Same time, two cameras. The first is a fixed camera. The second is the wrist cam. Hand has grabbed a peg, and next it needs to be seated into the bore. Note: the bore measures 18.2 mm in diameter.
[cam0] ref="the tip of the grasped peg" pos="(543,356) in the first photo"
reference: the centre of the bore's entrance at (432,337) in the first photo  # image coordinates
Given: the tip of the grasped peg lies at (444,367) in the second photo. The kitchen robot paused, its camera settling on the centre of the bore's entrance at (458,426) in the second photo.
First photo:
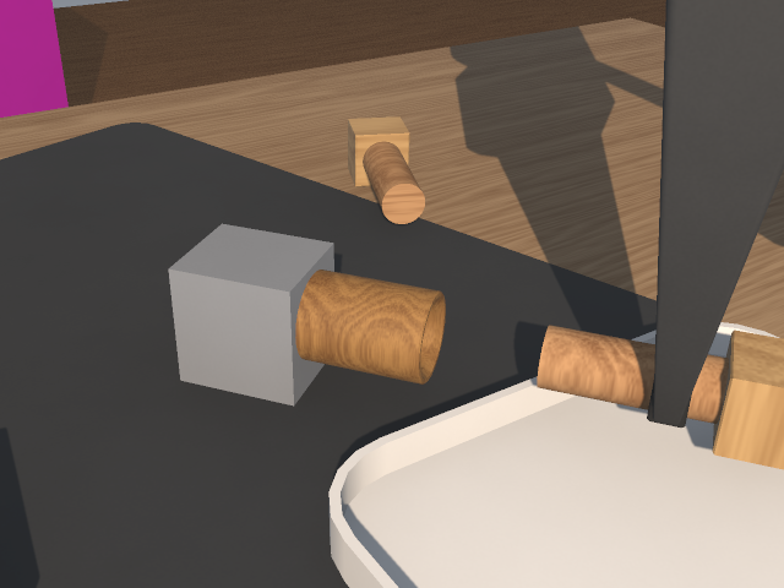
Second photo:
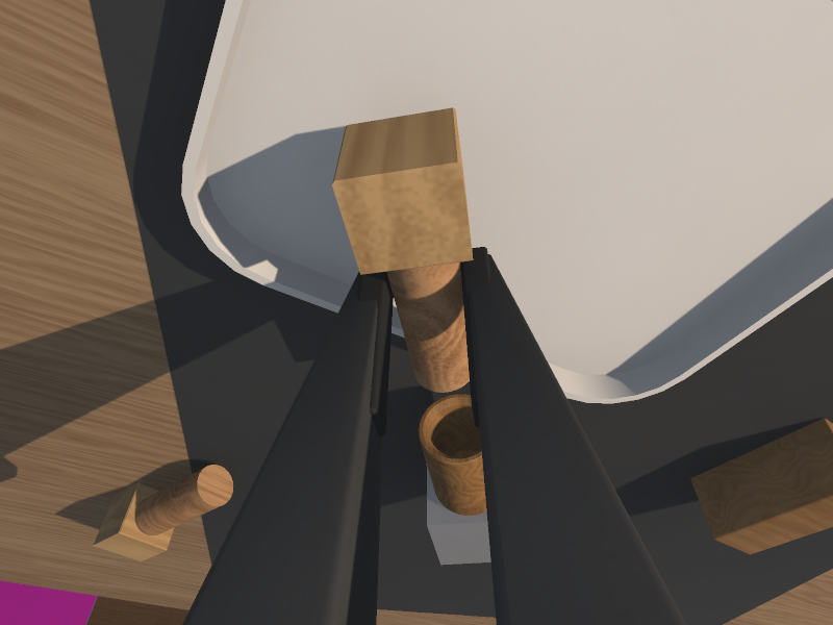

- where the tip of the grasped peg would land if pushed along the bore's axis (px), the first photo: (433,334)
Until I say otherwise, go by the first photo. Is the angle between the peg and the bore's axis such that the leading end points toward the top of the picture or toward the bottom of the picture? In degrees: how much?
0°
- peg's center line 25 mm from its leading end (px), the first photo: (644,376)
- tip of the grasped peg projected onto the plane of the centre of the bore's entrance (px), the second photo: (457,428)
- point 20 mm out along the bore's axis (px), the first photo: (508,352)
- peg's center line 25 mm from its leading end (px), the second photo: (430,299)
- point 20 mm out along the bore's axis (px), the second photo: (450,386)
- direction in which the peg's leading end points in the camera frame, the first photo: [-0.95, -0.18, 0.26]
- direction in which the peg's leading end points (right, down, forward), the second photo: [0.17, 0.71, 0.69]
